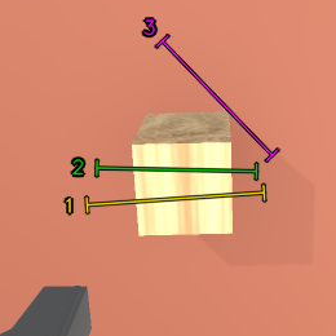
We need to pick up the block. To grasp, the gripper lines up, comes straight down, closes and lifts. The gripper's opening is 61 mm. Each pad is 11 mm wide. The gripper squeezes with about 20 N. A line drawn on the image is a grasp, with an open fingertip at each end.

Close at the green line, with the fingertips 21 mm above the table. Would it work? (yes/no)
yes
